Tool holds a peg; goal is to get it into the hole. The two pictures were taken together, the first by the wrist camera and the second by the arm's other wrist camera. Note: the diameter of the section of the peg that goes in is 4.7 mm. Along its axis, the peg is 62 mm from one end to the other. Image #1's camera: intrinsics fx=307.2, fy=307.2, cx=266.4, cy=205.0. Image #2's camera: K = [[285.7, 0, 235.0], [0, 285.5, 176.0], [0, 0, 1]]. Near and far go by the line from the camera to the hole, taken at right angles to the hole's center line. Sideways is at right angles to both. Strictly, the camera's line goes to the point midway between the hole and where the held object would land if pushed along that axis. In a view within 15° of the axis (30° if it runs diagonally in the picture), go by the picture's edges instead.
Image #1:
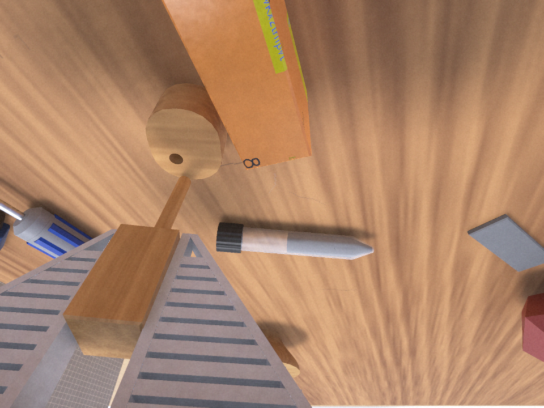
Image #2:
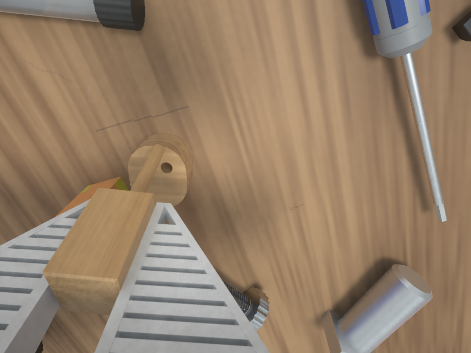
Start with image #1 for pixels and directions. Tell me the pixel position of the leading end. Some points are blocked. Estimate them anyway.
(185, 180)
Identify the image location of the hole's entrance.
(176, 159)
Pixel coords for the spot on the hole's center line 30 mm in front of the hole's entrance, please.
(150, 226)
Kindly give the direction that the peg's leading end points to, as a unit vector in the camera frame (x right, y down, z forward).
[0.04, -0.61, 0.79]
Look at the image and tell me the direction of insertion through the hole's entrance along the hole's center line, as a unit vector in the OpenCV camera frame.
[0.05, -0.75, 0.66]
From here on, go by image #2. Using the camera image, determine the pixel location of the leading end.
(159, 148)
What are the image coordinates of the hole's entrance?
(166, 167)
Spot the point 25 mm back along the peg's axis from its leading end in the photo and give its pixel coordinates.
(139, 189)
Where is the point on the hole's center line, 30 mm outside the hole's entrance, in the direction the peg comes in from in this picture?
(142, 206)
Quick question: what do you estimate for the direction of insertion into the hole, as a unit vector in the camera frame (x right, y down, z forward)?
[0.04, -0.44, 0.89]
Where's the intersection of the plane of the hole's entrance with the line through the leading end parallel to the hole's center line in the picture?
(160, 147)
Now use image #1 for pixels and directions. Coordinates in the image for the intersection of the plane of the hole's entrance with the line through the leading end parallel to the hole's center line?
(186, 177)
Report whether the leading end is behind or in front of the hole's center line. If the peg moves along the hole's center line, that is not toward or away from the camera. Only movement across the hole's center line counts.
Behind
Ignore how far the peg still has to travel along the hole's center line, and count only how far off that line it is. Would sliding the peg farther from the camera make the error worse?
Yes
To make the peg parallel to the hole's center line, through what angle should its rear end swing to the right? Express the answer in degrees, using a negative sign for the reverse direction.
5
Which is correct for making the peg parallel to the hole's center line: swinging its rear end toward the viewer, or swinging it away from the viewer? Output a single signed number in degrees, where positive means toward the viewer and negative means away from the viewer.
-10
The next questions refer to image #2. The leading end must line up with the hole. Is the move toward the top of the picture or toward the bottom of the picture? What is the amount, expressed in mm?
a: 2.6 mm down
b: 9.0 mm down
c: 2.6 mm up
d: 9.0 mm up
b
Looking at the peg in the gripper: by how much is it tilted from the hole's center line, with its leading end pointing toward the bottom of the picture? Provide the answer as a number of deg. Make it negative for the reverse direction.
-11
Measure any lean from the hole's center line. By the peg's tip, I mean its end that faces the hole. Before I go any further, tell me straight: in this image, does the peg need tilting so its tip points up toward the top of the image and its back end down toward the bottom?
No
